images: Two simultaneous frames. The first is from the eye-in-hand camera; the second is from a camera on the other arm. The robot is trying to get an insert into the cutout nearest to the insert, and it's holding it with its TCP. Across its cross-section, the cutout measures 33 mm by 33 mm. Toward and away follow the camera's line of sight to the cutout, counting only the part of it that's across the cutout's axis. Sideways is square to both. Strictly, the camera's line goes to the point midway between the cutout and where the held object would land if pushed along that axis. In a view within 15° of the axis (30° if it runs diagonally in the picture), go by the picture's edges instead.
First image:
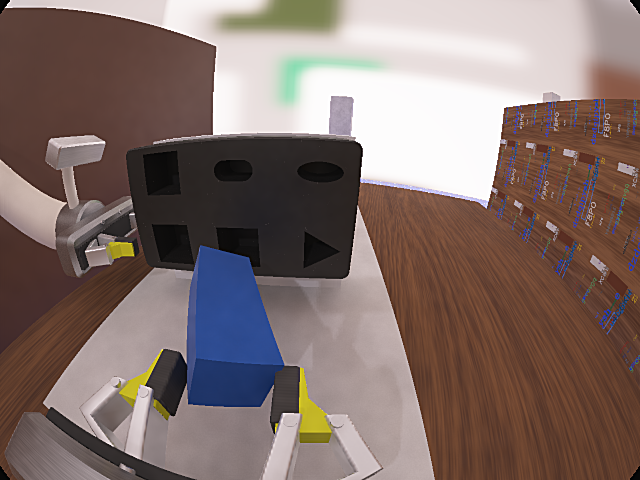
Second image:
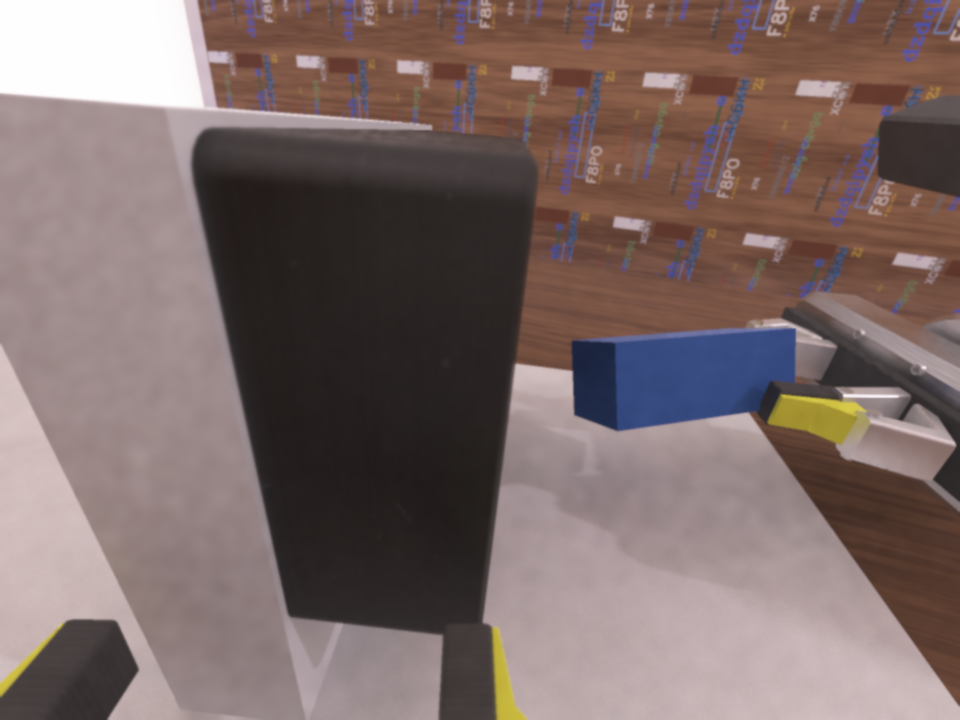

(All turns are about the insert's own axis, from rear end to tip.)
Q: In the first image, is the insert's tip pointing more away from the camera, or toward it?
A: Away
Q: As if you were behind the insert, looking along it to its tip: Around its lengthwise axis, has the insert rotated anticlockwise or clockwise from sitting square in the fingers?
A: Clockwise
